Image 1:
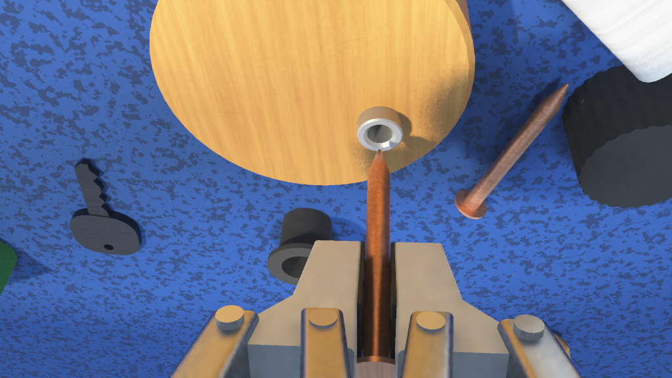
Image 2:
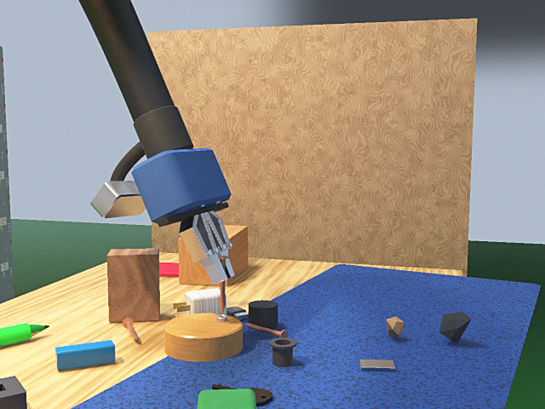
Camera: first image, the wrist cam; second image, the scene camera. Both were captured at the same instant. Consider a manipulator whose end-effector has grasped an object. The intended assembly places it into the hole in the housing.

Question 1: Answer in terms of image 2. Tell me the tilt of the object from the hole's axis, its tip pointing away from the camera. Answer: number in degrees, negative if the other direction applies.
0
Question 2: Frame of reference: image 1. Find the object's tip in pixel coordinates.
(379, 150)
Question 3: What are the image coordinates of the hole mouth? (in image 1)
(379, 136)
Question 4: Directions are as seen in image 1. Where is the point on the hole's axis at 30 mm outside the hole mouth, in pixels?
(378, 235)
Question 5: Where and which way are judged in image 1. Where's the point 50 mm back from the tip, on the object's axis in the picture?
(376, 341)
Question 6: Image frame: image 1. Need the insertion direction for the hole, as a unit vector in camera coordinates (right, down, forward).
[0.06, -0.76, 0.64]
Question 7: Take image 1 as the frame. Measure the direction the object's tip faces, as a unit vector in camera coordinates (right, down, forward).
[0.06, -0.77, 0.64]
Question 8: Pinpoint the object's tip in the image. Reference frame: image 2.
(222, 312)
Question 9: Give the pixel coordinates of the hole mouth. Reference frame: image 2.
(222, 316)
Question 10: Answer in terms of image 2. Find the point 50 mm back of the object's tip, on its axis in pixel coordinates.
(222, 263)
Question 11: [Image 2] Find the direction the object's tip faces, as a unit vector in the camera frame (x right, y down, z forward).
[-0.01, 0.99, 0.12]
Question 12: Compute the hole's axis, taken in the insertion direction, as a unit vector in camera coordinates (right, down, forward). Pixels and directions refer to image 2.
[0.00, 0.99, 0.12]
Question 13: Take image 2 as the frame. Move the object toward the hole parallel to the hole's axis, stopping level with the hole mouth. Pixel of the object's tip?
(222, 316)
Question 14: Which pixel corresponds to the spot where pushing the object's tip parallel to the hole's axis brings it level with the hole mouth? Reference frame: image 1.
(379, 138)
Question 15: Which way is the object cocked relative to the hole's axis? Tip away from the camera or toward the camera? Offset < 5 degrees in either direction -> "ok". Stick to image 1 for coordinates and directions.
ok
